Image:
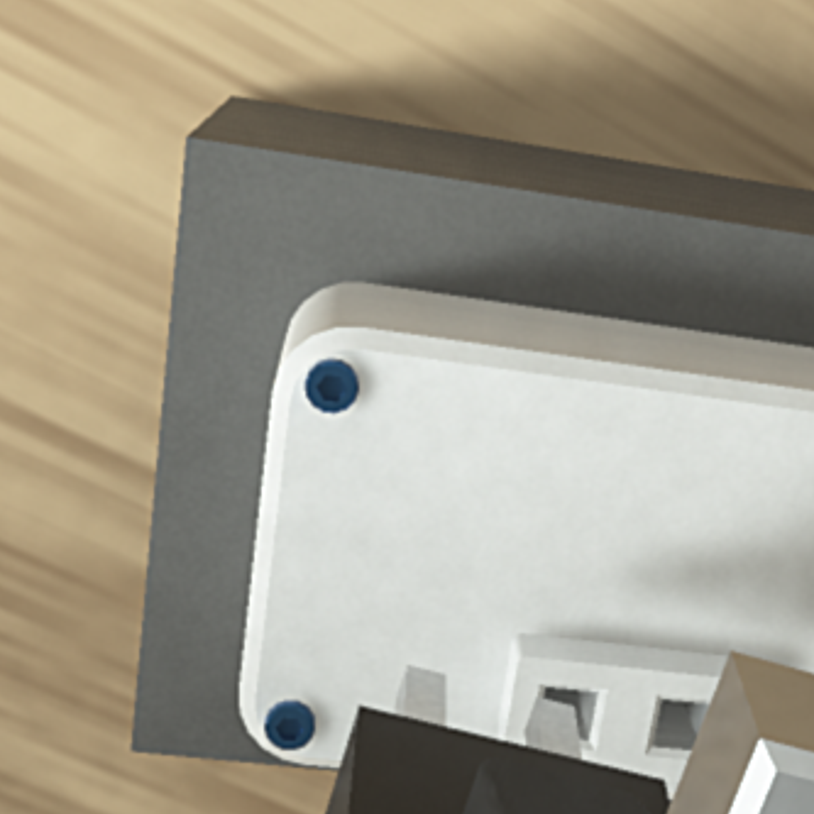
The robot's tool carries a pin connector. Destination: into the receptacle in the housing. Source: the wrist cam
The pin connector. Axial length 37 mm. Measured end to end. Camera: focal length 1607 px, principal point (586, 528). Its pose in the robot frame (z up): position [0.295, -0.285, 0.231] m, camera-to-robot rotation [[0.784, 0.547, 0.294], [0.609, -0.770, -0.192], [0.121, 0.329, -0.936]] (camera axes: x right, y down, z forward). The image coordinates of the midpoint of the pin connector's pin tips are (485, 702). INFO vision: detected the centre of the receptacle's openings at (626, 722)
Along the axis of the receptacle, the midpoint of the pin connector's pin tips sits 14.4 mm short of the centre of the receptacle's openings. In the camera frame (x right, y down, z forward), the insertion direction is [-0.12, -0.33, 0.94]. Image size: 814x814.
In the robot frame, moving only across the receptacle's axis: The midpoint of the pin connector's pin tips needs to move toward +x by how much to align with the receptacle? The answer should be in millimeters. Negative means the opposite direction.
18
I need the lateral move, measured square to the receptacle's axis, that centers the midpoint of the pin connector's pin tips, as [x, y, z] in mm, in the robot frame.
[17.9, 1.3, 0.0]
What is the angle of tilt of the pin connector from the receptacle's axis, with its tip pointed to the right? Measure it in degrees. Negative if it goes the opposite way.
3
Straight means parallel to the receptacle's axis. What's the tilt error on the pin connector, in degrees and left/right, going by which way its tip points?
3° right
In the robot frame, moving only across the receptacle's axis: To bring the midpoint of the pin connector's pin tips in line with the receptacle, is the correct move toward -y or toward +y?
+y
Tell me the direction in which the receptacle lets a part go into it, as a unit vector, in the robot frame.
[0.00, 0.00, -1.00]
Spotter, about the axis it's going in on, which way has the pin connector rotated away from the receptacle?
Clockwise
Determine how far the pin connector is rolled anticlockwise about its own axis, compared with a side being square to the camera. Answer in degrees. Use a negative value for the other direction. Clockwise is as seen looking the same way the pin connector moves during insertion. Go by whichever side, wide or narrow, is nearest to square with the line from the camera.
-19
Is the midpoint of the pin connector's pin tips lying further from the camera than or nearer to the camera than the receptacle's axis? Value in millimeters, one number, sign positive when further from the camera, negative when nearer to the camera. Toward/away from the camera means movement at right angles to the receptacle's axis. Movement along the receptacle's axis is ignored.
-13
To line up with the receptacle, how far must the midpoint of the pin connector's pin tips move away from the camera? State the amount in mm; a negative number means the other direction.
13
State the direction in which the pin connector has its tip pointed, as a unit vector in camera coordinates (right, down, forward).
[-0.08, -0.39, 0.92]
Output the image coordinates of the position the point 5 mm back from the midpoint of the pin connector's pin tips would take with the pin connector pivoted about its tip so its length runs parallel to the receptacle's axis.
(489, 727)
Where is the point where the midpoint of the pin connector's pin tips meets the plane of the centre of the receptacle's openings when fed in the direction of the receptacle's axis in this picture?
(476, 639)
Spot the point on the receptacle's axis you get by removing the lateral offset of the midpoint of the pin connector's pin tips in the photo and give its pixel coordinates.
(649, 791)
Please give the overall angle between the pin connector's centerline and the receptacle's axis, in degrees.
4
